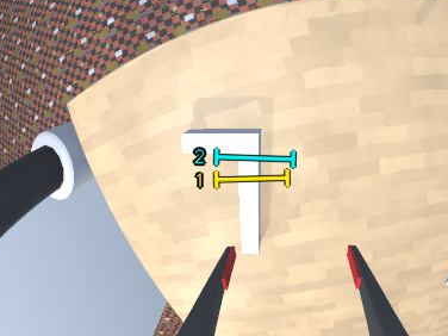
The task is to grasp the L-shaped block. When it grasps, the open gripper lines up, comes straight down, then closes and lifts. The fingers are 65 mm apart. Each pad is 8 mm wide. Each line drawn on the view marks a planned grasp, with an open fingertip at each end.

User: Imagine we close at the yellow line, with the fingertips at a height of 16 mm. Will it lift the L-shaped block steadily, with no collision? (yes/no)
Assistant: yes
